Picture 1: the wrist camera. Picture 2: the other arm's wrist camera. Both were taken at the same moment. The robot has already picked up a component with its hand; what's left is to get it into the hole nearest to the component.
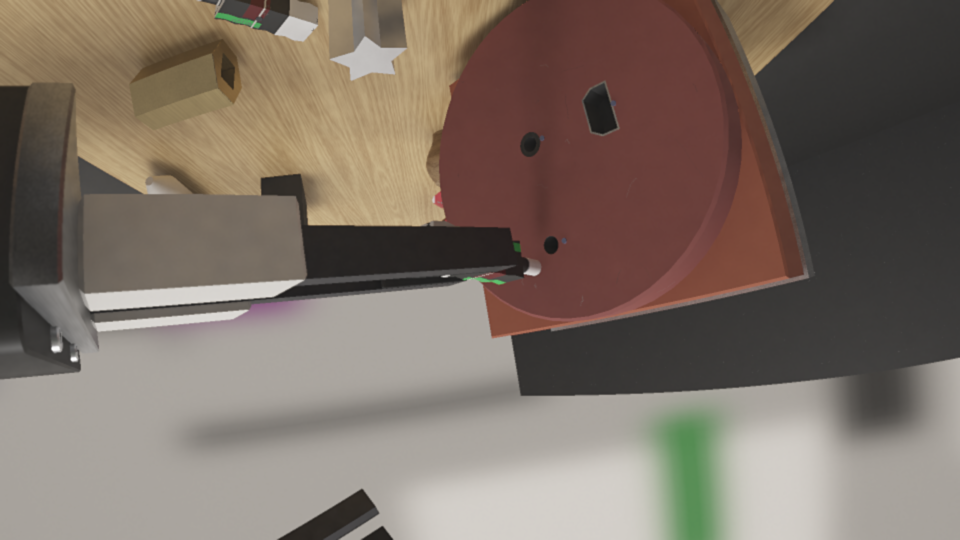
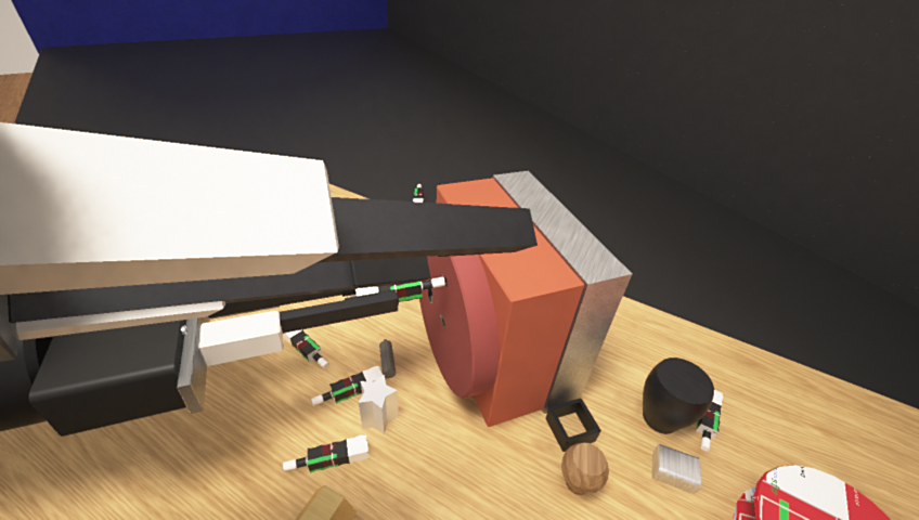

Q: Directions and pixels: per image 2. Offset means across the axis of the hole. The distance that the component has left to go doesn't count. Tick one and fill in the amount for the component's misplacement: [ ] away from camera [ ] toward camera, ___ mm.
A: Toward camera, 9.5 mm
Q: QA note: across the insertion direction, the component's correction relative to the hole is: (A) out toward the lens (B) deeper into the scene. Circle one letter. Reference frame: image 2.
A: B
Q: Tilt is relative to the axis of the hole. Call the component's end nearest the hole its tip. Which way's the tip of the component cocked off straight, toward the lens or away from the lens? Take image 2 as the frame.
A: Toward
